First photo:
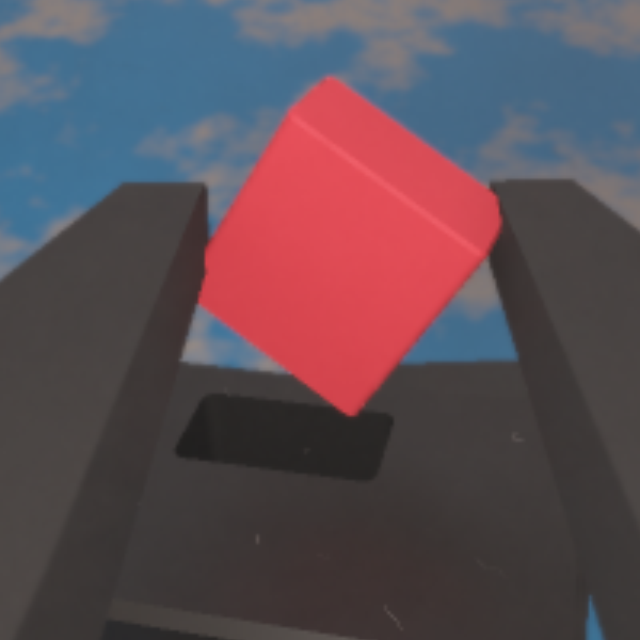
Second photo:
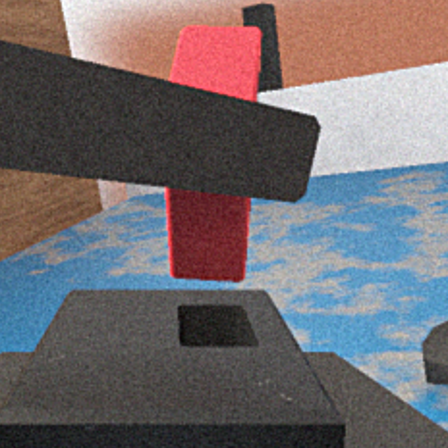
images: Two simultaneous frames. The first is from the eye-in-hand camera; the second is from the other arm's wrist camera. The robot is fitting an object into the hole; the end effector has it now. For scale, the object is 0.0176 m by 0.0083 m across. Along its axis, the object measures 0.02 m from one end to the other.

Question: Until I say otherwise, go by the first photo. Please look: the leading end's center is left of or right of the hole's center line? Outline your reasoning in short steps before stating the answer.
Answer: Leading end at [284, 328], hole at [285, 434]
Gap along the axis ≈ 11.9 mm
Pushed straight in, it lands at [294, 439]
Its miss has a component of 9.1 px right
Scale that way ≈ 11.31 px/mm
Offset = 9.1 / 11.31 = 0.8 mm
Final answer: Right
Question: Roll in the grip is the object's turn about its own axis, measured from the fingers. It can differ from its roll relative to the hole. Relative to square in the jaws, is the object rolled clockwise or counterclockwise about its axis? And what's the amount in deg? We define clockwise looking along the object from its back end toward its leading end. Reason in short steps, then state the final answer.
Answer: Across its leading end, its midline runs from [200, 266] to [369, 392]
Square in the fingers, that would run from [187, 294] to [377, 361]
So it's rolled about 25° clockwise
Final answer: Clockwise, 25°
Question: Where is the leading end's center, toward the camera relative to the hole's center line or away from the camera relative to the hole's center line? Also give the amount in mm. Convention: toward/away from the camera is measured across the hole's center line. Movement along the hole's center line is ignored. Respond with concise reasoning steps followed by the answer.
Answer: The first photo: leading end at [284, 328], hole at [285, 434]
The second photo: leading end at [213, 229], hole at [214, 323]
Let g be the gap along the axis, d the offset away from the first photo's camera, and s the offset to the right in the first photo
s ≈ 0.8 mm
In the first photo it looks 8.6 mm out along the axis: 0.76 g + 0.65 d = 8.6
In the second photo it looks -0.3 mm across the axis (right is positive): 0.91 d + 0.4 s = -0.3
Solving: g = 11.9 mm, d = -0.7 mm
Final answer: Toward, 0.7 mm
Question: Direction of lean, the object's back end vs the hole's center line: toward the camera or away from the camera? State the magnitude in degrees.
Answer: Toward, 15°
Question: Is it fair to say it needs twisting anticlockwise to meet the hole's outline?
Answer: Yes
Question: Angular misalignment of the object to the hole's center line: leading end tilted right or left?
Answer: Left
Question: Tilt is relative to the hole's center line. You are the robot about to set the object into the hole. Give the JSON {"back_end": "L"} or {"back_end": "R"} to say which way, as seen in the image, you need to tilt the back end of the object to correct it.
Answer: {"back_end": "L"}
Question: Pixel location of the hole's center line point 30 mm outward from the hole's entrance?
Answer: [256, 130]
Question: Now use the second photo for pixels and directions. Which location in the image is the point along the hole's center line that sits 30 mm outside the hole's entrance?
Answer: [219, 66]
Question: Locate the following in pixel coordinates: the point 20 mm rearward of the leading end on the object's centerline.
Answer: [214, 70]
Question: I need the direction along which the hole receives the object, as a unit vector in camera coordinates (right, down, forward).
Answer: [0.00, 0.96, 0.28]
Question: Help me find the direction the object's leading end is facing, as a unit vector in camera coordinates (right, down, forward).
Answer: [0.05, 0.66, 0.75]
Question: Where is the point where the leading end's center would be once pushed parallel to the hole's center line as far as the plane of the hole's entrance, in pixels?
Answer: [211, 325]
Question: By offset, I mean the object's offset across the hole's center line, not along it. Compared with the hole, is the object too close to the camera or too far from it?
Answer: Too close
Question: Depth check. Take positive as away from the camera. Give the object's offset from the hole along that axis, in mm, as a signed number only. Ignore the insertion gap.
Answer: -1.0
